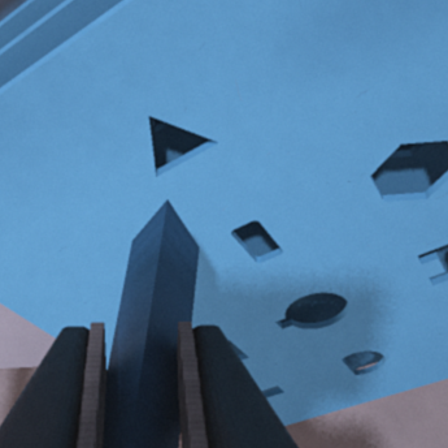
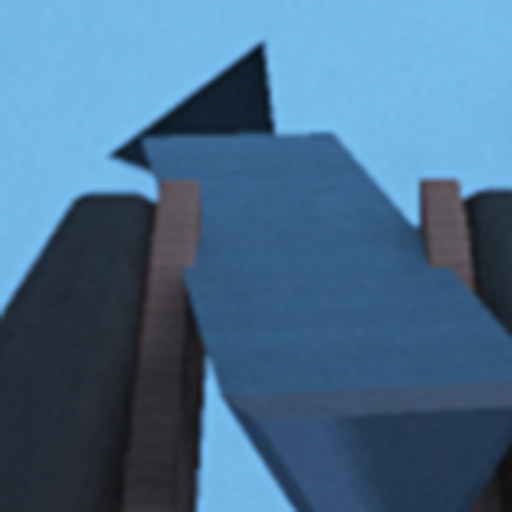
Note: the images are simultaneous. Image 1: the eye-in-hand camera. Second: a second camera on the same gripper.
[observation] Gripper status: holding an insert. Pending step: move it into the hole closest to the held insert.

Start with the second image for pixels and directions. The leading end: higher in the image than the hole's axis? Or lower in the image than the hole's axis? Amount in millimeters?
0 mm

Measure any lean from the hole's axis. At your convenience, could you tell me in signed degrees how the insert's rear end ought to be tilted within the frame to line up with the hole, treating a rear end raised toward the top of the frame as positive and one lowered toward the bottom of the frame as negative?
+3°

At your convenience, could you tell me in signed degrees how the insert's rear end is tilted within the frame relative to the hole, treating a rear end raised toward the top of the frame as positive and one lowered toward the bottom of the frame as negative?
-3°

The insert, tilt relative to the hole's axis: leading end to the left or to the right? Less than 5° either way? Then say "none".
Left

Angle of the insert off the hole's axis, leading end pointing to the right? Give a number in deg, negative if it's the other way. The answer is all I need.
-8

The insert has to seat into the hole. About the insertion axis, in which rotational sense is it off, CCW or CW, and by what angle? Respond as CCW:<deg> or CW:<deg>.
CW:36

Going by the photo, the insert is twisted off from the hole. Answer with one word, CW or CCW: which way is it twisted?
CW

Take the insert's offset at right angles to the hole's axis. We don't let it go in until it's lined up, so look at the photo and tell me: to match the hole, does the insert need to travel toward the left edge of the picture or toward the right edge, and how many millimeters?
Toward the left edge, 2 mm

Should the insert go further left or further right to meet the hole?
left
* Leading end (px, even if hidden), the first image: (166, 226)
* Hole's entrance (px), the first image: (174, 146)
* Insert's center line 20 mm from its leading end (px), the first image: (155, 300)
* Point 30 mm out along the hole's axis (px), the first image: (179, 245)
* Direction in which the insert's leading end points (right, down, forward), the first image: [0.10, -0.80, 0.59]
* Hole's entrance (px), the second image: (219, 144)
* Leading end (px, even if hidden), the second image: (238, 186)
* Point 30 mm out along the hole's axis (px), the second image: (202, 197)
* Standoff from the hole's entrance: 25 mm
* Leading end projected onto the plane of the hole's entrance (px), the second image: (246, 144)
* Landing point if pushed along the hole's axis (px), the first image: (164, 146)
